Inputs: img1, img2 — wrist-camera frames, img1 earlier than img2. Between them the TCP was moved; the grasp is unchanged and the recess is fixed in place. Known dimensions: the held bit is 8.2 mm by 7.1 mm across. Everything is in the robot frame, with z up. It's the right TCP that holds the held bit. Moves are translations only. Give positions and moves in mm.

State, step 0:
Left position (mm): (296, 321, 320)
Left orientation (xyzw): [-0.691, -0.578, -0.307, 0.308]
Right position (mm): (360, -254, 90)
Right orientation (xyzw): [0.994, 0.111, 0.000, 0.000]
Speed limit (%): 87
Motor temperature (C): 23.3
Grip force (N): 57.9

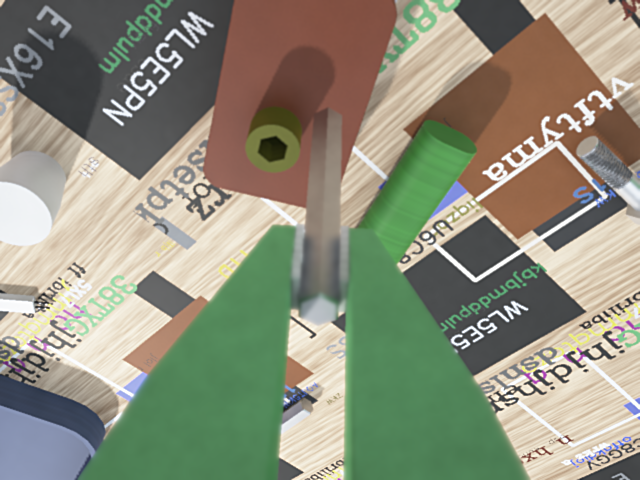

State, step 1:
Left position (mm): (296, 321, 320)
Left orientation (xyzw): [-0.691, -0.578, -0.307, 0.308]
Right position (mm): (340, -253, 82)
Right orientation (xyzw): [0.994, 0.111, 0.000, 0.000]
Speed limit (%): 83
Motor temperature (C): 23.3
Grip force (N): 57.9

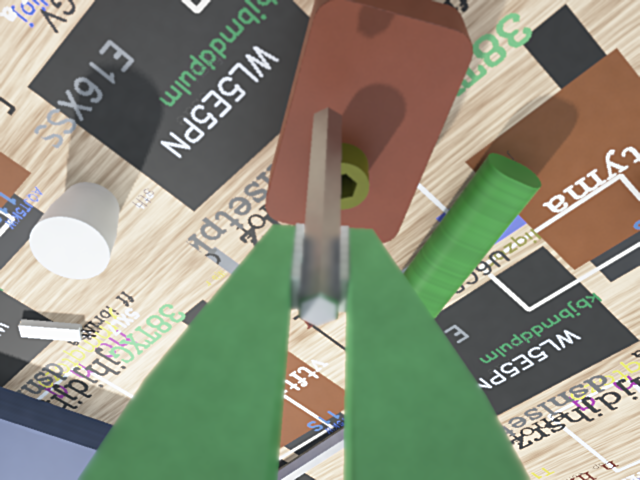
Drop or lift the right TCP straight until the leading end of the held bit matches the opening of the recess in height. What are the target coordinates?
(340, -253, 81)
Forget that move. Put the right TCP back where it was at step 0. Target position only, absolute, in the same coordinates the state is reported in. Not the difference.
(360, -254, 90)
